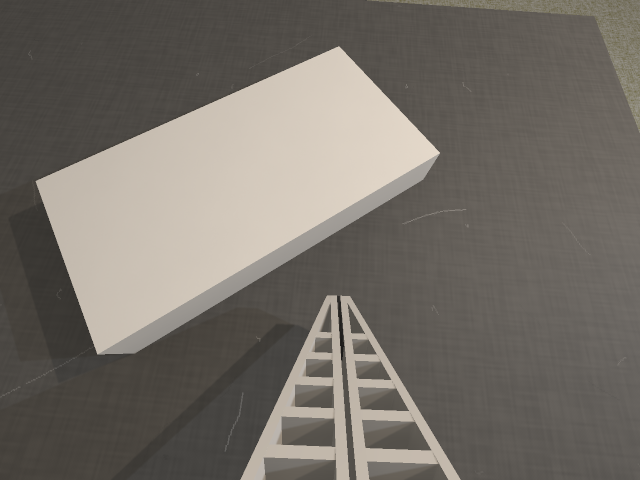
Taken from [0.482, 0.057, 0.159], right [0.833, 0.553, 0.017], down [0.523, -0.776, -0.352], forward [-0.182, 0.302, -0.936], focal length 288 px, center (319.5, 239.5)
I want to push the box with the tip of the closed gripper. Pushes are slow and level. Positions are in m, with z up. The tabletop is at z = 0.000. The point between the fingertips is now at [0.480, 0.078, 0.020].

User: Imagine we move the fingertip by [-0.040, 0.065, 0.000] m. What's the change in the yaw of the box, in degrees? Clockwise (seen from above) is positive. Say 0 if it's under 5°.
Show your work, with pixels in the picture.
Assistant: The push goes from [337, 307] to [338, 171].
In the picture, it goes mostly up.
The center of mass is at [250, 180]. Projected to the push's height, it's at [247, 174].
The push's line passes right of the center of mass.
Pushing up, right of the center of mass, turns it counterclockwise.
Answer: -18

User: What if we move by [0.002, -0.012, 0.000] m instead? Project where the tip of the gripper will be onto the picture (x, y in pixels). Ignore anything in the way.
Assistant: [328, 331]
